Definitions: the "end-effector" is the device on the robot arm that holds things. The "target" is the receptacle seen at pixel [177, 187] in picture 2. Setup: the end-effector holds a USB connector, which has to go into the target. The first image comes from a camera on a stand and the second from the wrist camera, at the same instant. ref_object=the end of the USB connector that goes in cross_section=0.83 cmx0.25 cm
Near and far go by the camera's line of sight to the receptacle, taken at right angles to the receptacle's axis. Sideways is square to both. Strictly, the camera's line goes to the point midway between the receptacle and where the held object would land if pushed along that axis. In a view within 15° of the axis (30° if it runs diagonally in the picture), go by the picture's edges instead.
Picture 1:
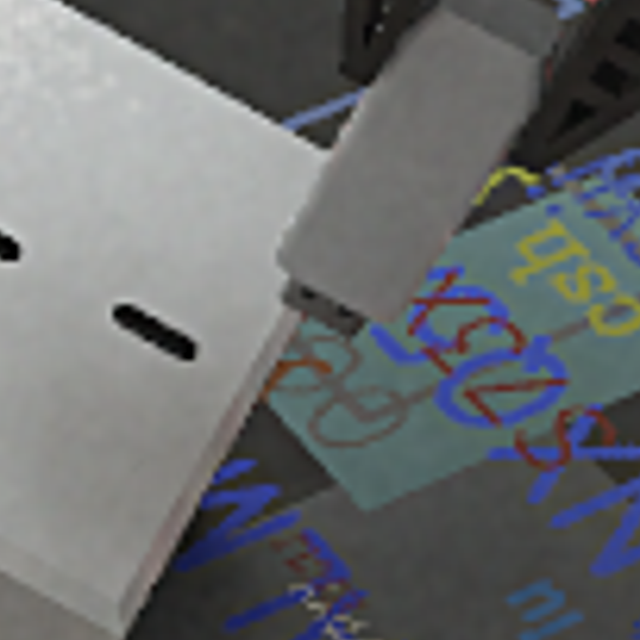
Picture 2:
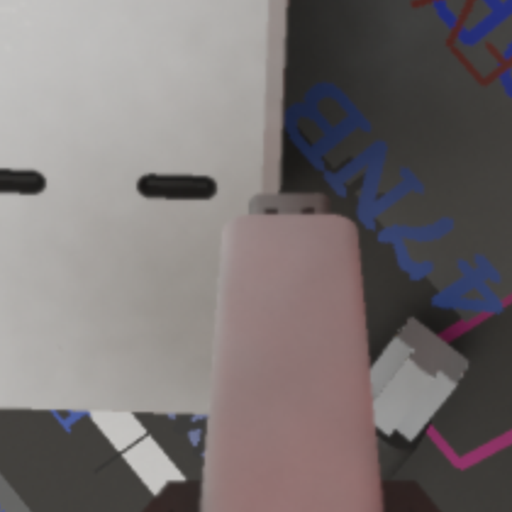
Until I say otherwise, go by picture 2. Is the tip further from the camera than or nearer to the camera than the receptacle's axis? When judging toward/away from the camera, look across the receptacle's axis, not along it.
nearer
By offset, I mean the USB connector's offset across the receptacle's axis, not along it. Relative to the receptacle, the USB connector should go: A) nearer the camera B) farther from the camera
B
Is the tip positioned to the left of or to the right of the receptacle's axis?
right
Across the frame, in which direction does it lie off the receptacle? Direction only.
right
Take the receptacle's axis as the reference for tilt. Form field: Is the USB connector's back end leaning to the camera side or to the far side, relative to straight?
The back end leans 5° to the far side.
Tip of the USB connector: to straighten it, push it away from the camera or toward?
Away
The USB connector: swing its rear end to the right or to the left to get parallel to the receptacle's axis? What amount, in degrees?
left, 1°
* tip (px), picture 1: (318, 313)
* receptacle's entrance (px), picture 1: (155, 331)
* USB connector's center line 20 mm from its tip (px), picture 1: (392, 191)
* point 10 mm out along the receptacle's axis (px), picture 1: (190, 266)
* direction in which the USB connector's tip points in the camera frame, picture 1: [-0.33, 0.51, 0.80]
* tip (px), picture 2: (289, 202)
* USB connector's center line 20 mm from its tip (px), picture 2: (290, 335)
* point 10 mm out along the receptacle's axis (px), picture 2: (168, 235)
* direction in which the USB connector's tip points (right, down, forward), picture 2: [-0.01, -0.45, 0.89]
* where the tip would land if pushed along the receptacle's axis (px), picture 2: (289, 160)
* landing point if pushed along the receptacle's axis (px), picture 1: (284, 370)
